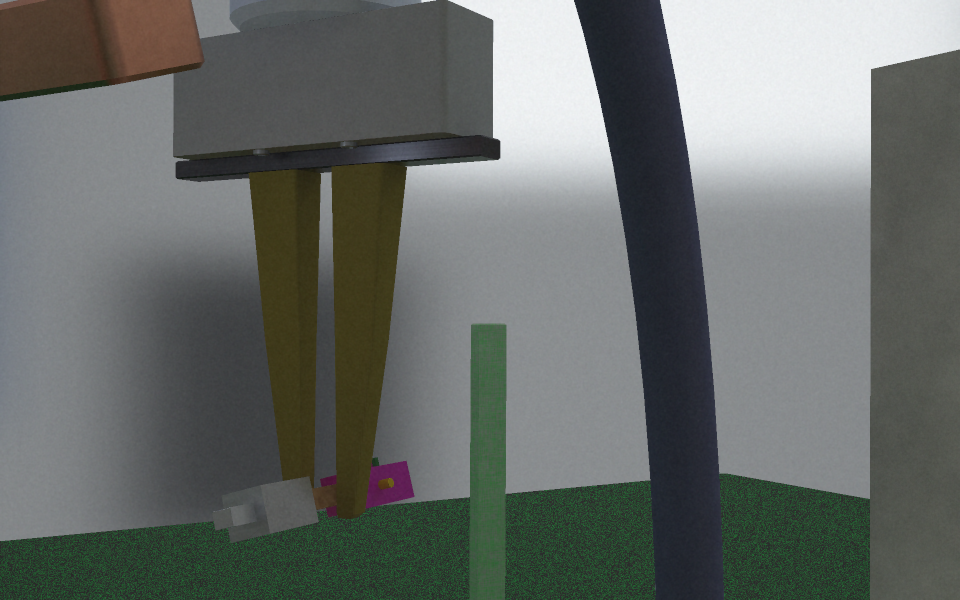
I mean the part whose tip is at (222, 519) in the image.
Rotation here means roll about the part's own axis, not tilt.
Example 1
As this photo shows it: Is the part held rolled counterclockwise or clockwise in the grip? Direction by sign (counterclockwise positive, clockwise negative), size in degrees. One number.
16
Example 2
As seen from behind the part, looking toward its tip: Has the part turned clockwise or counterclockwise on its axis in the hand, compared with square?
Clockwise
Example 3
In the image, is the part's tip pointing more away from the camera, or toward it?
Toward
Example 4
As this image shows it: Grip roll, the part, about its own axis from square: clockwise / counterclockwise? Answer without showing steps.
Counterclockwise
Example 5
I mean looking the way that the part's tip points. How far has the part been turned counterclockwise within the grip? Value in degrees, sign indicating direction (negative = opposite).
-16
